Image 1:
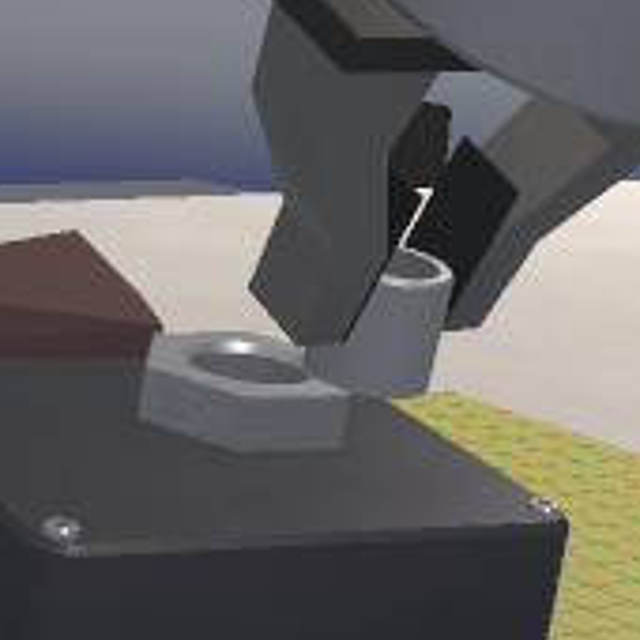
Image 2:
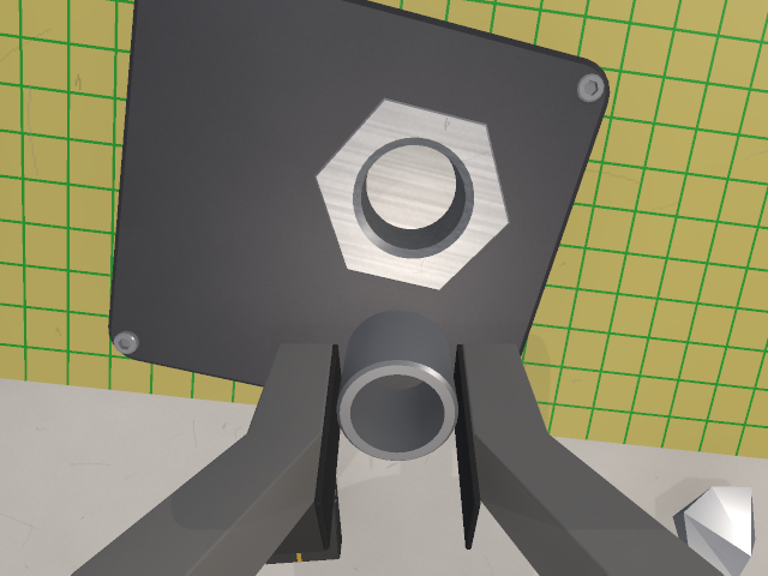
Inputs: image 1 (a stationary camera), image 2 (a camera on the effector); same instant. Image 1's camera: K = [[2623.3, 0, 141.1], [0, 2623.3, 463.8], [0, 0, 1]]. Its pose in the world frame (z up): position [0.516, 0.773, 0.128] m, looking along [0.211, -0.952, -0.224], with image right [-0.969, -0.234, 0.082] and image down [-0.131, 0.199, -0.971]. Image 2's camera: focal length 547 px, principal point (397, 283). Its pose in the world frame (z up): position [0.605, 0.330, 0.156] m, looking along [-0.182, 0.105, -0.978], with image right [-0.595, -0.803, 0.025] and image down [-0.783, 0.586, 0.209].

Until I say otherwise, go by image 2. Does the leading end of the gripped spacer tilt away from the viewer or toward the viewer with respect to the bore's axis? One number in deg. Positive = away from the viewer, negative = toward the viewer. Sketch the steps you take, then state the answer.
If it were straight, the gripped spacer would be seen about 26° from end-on
It's seen about 31° from end-on
Its rear end leans 31 - 26 = 5° away from the viewer, so its leading end points toward the viewer
So: -5

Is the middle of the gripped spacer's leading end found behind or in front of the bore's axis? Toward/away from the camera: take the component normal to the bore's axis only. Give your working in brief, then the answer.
Image 2: leading end at (397, 356), bore at (413, 200)
Image 1: leading end at (365, 373), bore at (249, 362)
Let g be the gap along the axis, d the offset away from image 2's camera, and s the offset to the right in image 2
s ≈ -4.5 mm
In image 2 it looks 30.8 mm out along the axis: 0.17 g + 0.98 d + 0.12 s = 30.8
In image 1 it looks 0.9 mm out along the axis: 0.96 g - 0.19 d + 0.2 s = 0.9
Solving: g = 7.9 mm, d = 30.6 mm
So: behind
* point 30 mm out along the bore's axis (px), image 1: (274, 195)
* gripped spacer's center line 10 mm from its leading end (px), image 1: (378, 317)
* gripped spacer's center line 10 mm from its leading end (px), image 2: (397, 383)
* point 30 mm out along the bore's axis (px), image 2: (418, 234)
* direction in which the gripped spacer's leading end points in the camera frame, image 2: [0.00, -0.39, 0.92]
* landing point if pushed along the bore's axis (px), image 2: (397, 340)
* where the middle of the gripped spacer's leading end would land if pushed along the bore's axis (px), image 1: (357, 419)

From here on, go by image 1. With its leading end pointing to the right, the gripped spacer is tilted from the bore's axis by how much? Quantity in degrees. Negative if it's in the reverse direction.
-3

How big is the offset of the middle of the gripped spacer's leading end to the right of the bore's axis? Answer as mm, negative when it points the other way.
19.7
